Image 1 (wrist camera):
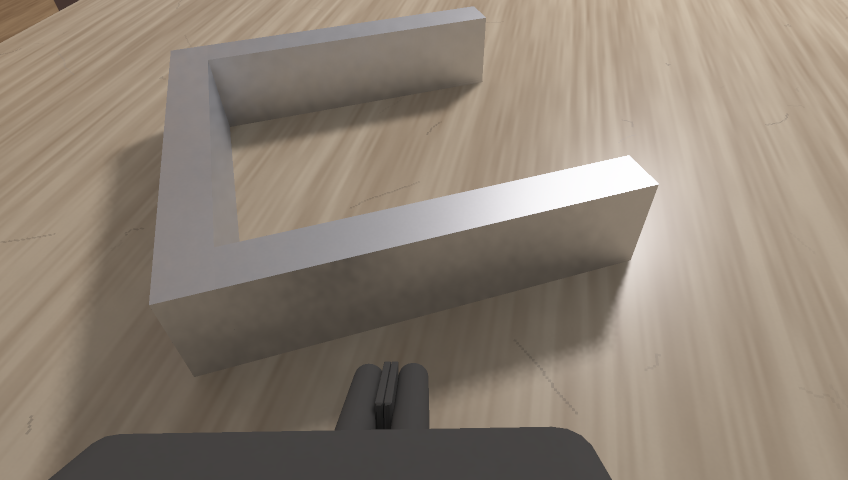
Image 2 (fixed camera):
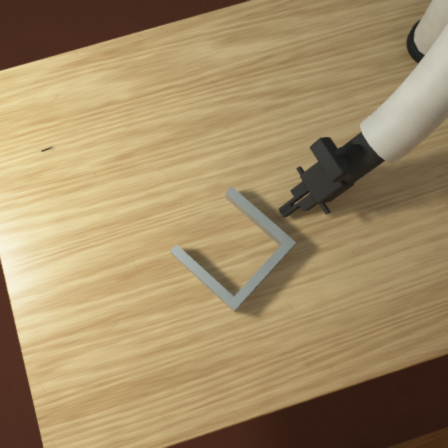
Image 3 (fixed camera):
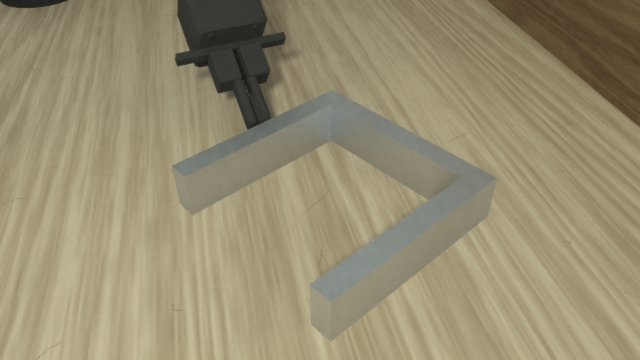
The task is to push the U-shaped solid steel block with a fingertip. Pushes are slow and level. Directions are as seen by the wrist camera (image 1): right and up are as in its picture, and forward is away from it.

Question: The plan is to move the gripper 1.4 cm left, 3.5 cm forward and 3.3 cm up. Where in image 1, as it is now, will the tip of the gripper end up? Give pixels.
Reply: (352, 251)

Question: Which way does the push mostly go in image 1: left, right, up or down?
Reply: up

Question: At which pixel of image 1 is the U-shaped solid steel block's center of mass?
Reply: (324, 151)

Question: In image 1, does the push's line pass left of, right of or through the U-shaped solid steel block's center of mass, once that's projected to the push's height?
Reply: Through it

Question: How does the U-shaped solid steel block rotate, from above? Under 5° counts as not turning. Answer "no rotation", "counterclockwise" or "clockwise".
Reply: no rotation
